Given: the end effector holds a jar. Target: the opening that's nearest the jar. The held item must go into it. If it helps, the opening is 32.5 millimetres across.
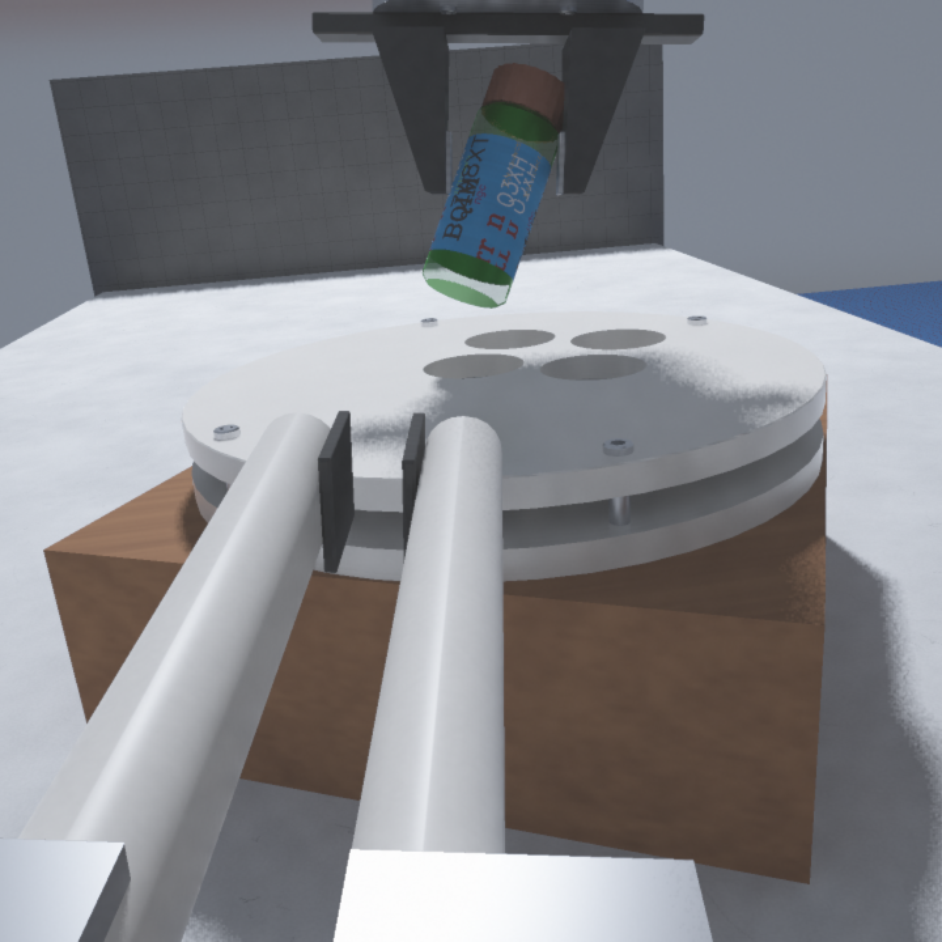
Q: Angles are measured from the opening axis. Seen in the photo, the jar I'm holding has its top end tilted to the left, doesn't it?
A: No

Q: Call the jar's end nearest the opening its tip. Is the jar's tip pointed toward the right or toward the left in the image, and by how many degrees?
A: Toward the left, 23°

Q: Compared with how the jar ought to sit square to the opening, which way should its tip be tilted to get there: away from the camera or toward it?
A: Away from the camera

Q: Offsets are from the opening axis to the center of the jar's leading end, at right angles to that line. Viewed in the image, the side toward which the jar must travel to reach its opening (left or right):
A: Right

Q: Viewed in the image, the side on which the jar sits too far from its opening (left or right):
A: Left

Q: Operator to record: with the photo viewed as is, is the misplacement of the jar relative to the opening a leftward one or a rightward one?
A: Leftward
